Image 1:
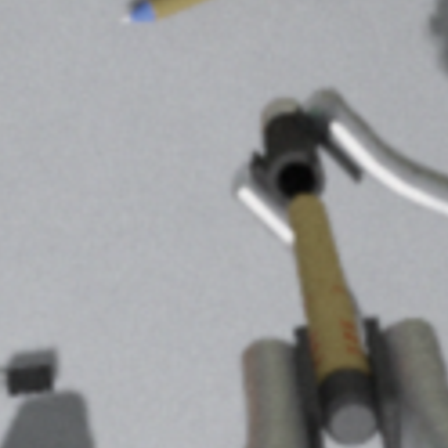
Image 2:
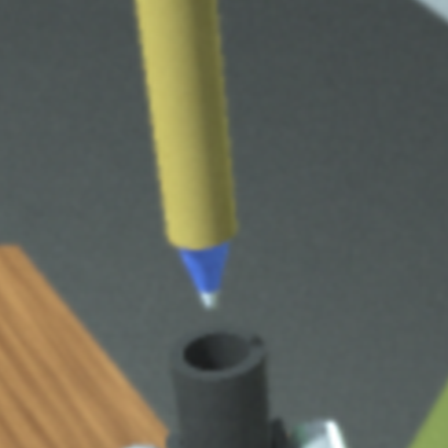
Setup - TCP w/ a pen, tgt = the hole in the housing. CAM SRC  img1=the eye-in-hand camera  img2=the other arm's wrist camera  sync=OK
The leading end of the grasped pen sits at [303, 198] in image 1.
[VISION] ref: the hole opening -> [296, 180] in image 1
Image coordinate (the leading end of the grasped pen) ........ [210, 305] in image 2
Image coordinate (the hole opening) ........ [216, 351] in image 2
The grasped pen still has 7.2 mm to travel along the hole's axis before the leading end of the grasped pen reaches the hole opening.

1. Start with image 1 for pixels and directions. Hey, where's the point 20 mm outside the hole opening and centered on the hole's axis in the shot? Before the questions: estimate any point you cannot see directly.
[303, 214]
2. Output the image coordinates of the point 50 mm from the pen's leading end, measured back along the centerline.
[326, 302]
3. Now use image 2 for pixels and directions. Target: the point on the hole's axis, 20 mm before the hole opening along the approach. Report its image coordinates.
[199, 196]
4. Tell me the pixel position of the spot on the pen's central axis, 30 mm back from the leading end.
[180, 37]
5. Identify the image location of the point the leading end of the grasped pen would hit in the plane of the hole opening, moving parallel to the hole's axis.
[216, 358]
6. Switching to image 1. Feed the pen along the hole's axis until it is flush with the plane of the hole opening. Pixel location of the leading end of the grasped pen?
[301, 186]
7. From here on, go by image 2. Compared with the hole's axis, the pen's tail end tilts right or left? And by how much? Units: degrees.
0°
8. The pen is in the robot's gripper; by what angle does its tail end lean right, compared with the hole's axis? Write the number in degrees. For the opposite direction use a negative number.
0
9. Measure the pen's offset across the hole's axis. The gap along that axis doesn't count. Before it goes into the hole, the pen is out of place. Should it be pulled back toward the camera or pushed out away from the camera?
Pushed out
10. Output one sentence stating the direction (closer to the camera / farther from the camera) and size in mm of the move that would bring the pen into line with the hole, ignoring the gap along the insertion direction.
Move it 1.4 mm farther from the camera.
